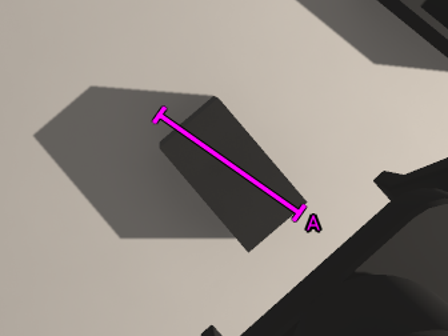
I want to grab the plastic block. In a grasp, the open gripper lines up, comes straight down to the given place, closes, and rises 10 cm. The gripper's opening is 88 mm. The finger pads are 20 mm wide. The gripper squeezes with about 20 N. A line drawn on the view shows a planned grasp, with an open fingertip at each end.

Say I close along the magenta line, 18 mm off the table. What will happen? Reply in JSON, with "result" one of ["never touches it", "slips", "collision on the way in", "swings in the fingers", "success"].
{"result": "success"}
